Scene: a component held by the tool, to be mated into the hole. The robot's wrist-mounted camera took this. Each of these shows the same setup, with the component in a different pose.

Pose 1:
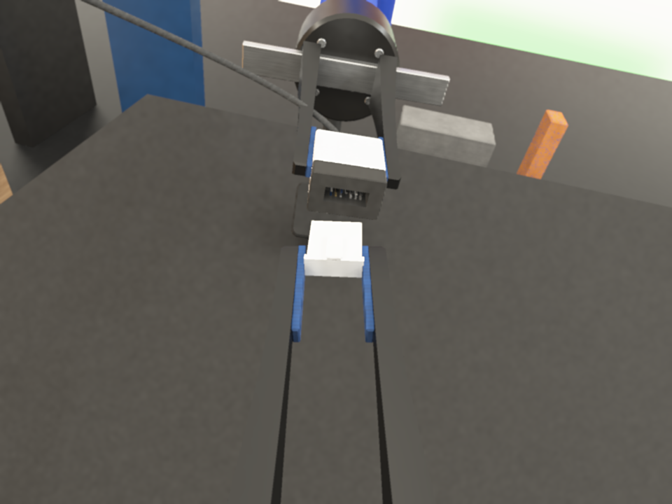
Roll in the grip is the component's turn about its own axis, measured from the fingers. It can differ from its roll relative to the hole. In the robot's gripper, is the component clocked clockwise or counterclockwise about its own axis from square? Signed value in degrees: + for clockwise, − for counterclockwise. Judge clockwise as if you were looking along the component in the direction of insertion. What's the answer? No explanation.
0.3

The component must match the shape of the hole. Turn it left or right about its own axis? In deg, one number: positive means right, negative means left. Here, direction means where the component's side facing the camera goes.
8.5

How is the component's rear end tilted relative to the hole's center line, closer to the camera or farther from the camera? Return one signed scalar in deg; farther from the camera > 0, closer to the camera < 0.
-1.4
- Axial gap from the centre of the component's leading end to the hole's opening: 0.025 m

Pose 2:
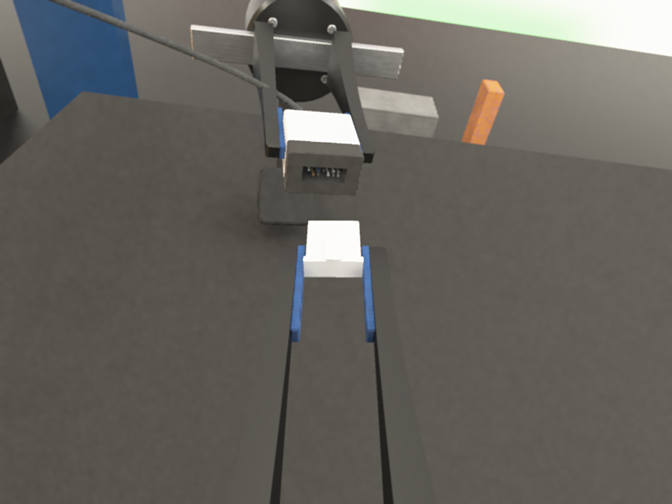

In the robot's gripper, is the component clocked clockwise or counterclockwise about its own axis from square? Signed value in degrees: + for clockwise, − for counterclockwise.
0.0

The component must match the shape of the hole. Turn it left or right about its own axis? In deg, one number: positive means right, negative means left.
8.0

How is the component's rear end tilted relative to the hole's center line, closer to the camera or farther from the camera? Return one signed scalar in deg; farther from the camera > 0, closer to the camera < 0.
-2.2
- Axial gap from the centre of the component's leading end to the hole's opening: 0.030 m

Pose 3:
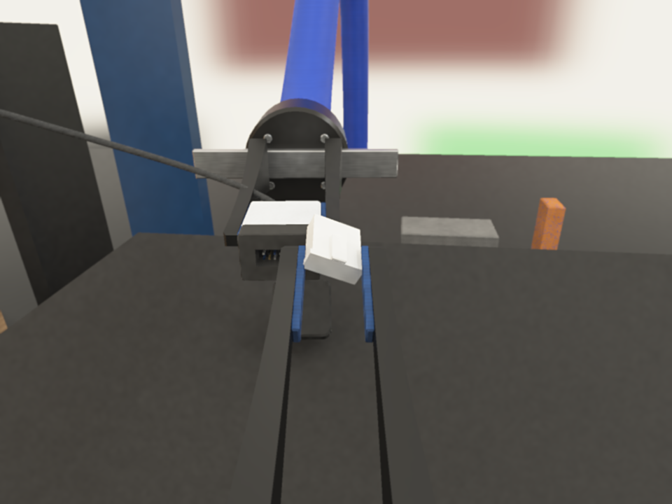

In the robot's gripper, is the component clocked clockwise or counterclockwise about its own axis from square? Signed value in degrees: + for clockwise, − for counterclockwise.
24.3

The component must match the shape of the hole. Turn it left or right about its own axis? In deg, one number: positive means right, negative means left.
-24.3

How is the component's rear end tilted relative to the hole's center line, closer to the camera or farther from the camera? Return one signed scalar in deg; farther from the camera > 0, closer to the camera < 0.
16.6
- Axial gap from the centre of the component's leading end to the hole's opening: 0.002 m

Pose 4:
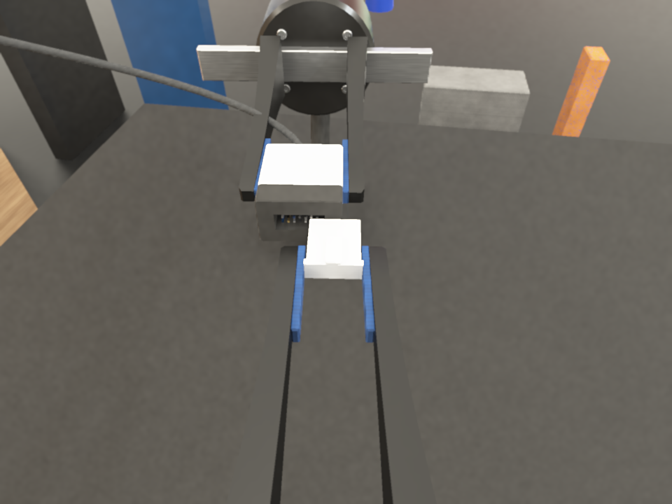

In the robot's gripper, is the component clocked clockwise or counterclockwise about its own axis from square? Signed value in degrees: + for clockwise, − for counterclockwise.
-0.1

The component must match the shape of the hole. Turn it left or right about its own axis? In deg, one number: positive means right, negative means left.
0.0

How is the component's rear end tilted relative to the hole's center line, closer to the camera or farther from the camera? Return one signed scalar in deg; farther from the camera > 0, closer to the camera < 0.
3.6
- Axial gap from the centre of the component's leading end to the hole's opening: 0.000 m

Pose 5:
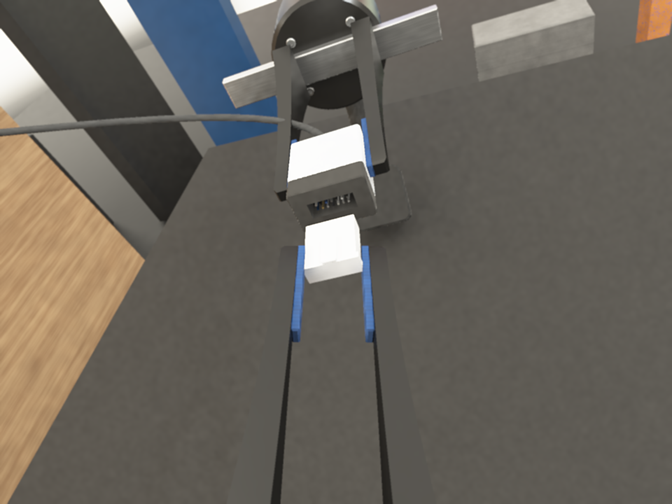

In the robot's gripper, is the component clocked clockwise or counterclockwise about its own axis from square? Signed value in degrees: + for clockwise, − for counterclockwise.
-18.9

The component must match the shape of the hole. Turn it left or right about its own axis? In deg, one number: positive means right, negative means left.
0.0

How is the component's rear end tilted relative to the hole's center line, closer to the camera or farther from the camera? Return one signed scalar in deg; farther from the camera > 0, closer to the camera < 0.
0.0
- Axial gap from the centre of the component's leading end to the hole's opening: 0.011 m

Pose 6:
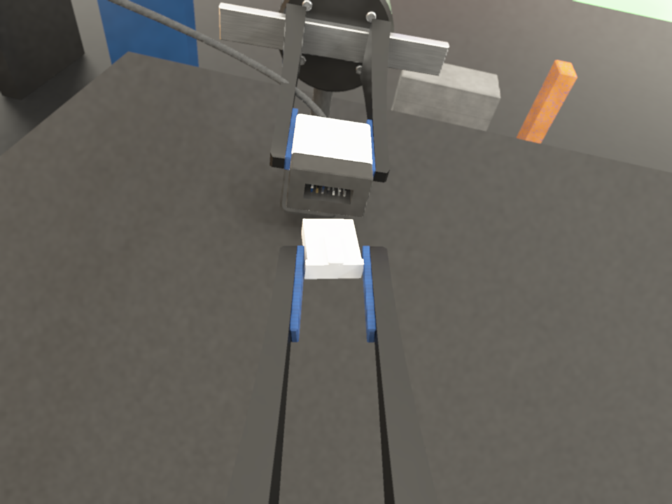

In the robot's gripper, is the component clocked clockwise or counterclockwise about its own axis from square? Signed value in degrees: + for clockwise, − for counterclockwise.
7.8

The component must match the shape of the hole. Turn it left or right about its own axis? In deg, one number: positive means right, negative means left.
1.0

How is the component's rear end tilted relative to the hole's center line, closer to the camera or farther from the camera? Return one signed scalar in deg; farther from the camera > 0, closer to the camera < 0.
1.4
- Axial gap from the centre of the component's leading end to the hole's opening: 0.013 m

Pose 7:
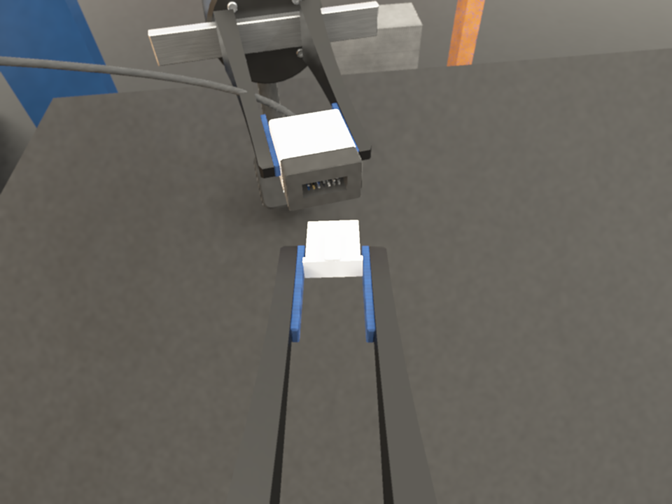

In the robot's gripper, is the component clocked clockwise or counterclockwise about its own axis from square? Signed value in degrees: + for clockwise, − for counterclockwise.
-3.0

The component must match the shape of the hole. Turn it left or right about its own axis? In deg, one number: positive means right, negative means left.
0.7

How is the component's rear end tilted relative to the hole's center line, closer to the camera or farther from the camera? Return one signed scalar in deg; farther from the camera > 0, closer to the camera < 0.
-11.8
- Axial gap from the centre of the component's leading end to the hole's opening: 0.022 m

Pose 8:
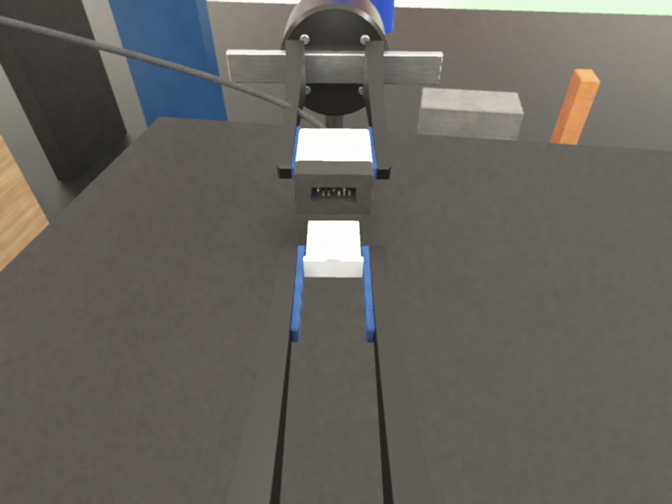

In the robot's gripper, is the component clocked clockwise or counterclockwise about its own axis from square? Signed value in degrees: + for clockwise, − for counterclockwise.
0.0

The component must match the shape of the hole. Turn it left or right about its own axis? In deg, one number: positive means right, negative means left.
0.0

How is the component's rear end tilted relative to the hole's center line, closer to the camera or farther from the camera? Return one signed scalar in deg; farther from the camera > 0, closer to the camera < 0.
0.0
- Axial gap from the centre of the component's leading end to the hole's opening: 0.020 m
